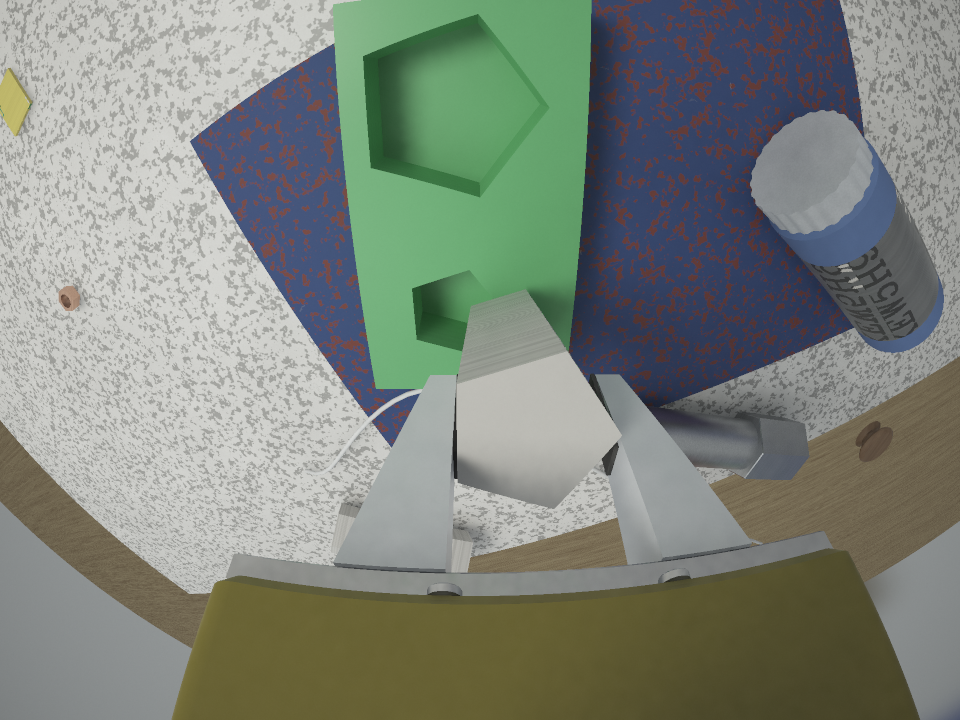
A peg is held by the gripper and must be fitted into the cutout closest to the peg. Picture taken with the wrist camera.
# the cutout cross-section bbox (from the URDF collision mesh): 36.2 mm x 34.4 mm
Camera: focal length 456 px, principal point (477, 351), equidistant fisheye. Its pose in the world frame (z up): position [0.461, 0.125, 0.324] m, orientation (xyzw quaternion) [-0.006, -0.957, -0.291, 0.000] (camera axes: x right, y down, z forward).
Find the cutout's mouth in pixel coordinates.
(454, 314)
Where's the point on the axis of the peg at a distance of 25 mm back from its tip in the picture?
(513, 351)
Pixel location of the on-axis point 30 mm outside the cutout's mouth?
(451, 359)
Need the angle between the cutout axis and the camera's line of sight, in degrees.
29.2
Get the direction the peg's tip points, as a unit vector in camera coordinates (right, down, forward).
[0.02, -0.26, 0.96]
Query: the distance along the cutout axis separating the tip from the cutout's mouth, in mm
6
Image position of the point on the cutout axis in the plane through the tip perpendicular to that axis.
(454, 322)
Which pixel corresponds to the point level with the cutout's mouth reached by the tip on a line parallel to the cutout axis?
(508, 325)
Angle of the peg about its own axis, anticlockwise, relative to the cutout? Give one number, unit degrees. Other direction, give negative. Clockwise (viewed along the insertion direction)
-0.9
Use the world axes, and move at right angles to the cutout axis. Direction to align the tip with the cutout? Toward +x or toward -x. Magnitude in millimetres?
20 mm +x
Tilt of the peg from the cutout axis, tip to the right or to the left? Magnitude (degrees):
0.7 deg right
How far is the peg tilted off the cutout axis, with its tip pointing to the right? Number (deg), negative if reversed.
+0.7
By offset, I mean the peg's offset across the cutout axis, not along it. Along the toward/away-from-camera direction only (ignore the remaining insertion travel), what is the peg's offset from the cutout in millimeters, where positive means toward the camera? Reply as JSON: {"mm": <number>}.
{"mm": -6}
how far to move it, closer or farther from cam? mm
closer, 6 mm
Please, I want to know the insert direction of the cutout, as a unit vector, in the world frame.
[0.00, 0.00, -1.00]
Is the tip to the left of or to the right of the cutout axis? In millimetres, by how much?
20 mm right
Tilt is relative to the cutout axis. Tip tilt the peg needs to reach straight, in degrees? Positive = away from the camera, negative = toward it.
-18.6°
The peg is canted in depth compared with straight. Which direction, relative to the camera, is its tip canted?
Away from the camera
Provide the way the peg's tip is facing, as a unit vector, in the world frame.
[-0.02, 0.32, -0.95]
